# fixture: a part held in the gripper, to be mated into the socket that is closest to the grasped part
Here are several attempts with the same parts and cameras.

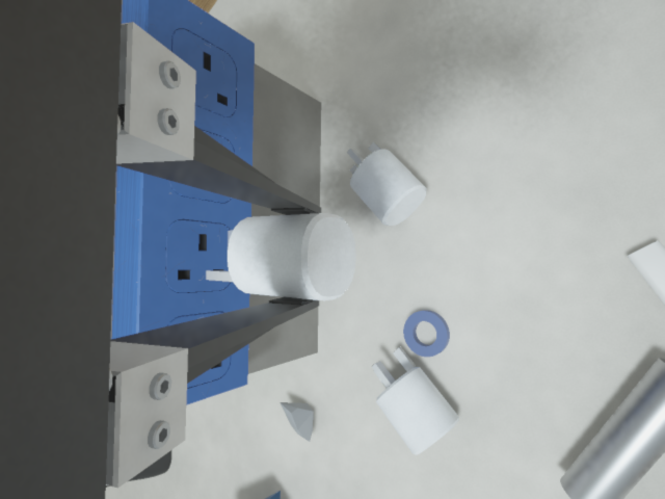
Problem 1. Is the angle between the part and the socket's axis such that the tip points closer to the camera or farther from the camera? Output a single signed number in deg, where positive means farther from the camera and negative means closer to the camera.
-0.2
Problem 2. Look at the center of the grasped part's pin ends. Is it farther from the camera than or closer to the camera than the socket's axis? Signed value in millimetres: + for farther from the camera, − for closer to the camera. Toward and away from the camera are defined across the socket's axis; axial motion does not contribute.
-5.6
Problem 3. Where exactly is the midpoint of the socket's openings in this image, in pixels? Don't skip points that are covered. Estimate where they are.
[202, 256]
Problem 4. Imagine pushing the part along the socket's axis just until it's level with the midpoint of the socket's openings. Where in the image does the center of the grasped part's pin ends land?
[193, 254]
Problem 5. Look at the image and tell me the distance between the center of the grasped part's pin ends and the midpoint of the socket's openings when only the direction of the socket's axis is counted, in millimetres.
28.0 mm

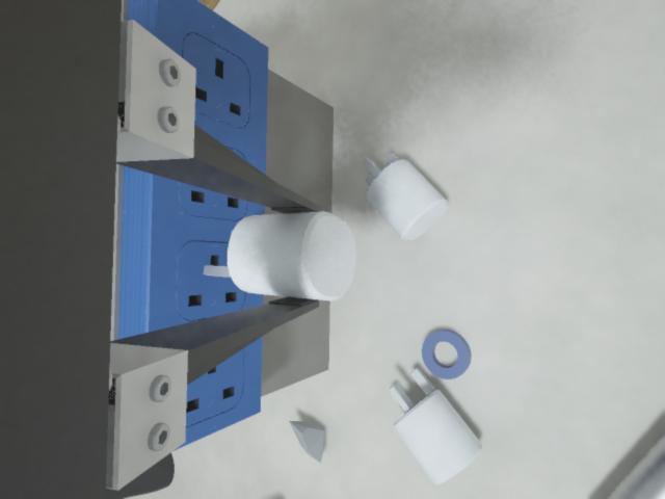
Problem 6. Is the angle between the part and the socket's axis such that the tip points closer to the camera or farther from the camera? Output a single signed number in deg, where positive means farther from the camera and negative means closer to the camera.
+0.2
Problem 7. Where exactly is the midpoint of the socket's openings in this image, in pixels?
[214, 279]
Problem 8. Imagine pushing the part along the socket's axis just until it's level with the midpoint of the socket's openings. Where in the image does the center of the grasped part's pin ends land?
[215, 254]
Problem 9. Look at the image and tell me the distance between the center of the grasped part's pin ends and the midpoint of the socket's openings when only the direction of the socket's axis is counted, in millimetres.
10.6 mm

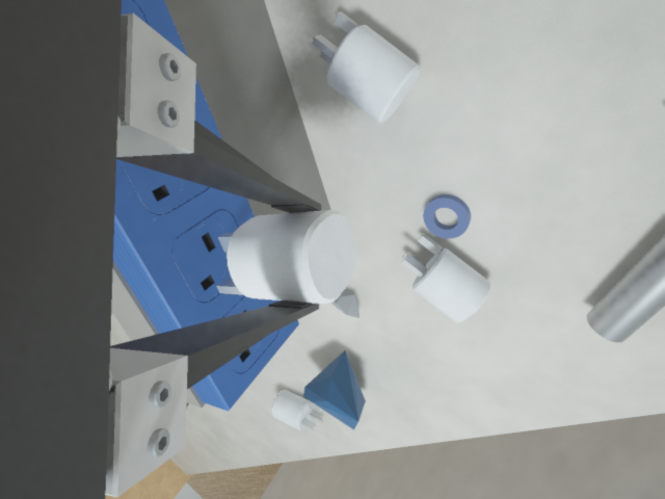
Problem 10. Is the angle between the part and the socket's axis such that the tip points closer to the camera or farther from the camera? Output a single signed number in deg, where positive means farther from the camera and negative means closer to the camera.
-0.7
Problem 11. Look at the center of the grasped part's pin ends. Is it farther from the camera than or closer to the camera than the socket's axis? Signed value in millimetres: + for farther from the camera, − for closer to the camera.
-3.5
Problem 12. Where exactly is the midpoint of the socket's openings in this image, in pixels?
[214, 254]
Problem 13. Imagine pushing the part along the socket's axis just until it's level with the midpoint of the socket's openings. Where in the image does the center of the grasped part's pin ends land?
[209, 255]
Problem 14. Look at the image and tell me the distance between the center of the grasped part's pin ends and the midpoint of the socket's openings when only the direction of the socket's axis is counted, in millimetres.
14.8 mm

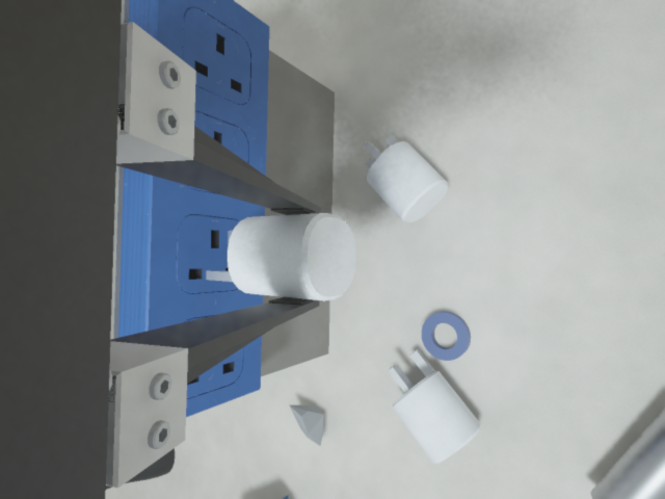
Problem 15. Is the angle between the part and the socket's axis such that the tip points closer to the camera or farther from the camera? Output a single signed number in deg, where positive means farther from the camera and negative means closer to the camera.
0.0
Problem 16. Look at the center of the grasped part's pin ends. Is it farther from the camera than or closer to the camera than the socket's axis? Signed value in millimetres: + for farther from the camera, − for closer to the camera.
0.0
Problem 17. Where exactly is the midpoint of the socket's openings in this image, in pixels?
[214, 254]
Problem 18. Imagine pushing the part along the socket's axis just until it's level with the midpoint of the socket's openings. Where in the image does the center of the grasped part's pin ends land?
[214, 254]
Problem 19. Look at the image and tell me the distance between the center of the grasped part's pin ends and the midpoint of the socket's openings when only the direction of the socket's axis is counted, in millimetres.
11.2 mm

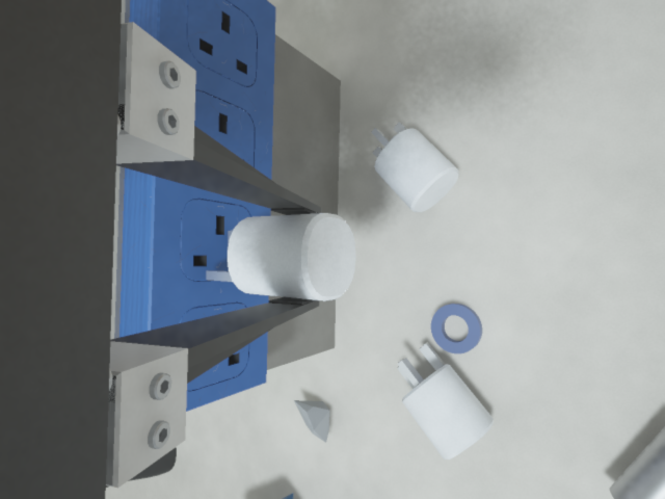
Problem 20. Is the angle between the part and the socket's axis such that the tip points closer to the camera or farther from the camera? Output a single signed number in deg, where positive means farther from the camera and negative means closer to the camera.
0.0
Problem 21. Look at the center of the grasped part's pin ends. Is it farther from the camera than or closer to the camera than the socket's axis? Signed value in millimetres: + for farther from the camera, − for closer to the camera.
+3.7
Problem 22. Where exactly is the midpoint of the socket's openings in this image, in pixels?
[219, 241]
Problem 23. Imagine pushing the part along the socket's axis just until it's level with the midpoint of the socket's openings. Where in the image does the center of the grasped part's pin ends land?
[225, 254]
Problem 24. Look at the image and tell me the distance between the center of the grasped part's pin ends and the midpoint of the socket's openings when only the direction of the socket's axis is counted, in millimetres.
3.1 mm

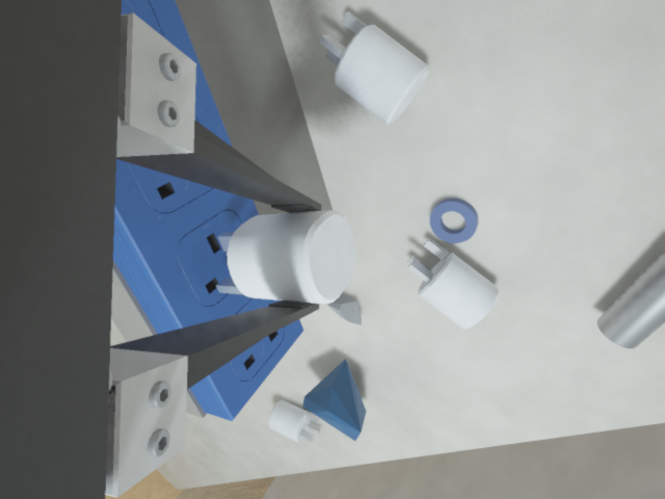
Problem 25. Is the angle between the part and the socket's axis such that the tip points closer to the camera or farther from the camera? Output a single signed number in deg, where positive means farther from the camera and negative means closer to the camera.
-0.2
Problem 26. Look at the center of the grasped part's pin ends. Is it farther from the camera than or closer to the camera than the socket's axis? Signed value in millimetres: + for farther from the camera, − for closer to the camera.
-0.1
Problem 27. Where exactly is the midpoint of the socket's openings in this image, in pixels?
[220, 256]
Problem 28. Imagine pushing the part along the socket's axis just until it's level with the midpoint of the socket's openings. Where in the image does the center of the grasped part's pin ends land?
[219, 255]
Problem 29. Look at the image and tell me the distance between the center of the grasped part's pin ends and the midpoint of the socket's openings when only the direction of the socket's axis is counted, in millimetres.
6.4 mm

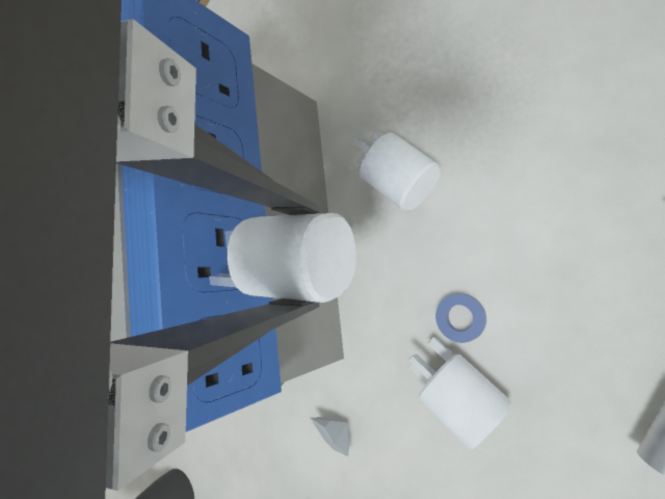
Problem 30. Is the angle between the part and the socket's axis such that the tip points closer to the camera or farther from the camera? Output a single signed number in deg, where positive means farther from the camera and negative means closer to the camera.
+2.3
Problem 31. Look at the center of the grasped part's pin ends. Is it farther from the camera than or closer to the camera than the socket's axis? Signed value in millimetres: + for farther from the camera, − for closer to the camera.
-0.6
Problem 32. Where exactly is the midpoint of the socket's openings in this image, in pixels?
[221, 252]
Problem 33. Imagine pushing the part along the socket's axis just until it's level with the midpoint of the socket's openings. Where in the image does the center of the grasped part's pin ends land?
[220, 256]
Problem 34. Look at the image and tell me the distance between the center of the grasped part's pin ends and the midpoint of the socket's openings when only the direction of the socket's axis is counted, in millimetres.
6.6 mm

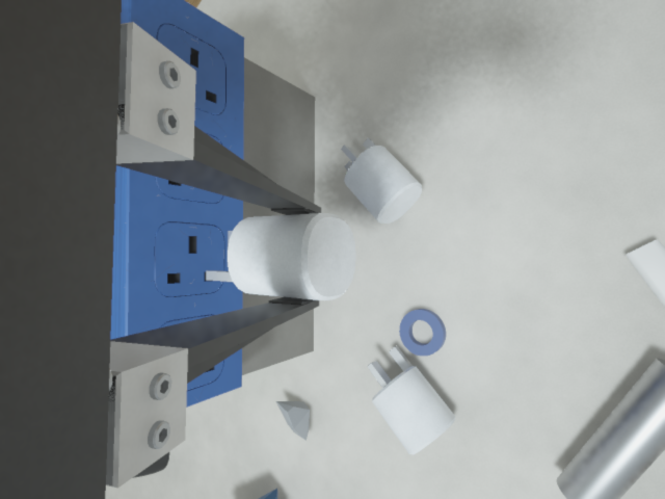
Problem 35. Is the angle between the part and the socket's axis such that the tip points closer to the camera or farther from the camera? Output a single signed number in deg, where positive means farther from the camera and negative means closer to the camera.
0.0
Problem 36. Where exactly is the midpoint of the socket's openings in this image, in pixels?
[192, 259]
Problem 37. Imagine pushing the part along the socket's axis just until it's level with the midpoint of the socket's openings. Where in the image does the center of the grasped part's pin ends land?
[192, 254]
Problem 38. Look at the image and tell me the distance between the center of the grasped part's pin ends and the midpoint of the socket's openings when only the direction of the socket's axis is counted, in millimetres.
28.4 mm
